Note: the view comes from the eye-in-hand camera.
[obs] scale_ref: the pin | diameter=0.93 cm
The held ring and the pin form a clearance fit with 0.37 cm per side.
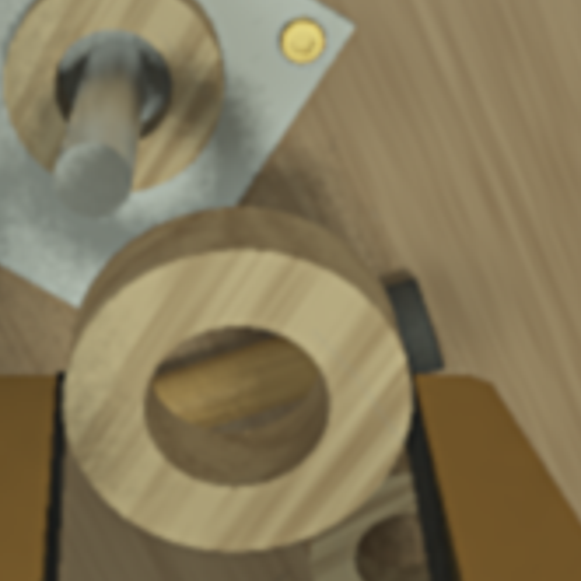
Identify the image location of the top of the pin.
(93, 180)
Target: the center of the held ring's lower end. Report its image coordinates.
(233, 356)
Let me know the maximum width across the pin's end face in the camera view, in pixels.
79 px
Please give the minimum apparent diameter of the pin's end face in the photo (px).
75 px
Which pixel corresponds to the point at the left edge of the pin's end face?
(54, 177)
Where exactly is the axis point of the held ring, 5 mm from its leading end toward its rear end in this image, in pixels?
(235, 382)
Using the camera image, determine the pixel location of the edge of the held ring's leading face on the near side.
(252, 205)
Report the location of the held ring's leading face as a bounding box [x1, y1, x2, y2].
[71, 206, 397, 492]
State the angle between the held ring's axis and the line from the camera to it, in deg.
28.2°
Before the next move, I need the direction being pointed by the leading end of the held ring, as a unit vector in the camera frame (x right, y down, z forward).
[0.02, -0.49, 0.87]
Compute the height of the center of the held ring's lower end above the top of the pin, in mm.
40 mm
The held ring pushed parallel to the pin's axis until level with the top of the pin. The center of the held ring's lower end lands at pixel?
(230, 212)
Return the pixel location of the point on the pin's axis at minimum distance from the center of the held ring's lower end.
(63, 318)
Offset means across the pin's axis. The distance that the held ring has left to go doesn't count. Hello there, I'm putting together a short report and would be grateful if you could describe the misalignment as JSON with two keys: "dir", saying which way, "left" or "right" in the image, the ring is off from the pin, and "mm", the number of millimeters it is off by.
{"dir": "right", "mm": 16}
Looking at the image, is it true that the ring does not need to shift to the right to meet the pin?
Yes
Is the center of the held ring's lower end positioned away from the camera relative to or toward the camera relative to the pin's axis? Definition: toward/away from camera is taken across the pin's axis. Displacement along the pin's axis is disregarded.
away
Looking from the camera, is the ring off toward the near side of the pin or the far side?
Far side
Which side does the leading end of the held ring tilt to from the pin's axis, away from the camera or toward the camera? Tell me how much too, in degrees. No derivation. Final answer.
toward, 2.8°
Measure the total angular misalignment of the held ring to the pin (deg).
3.2°
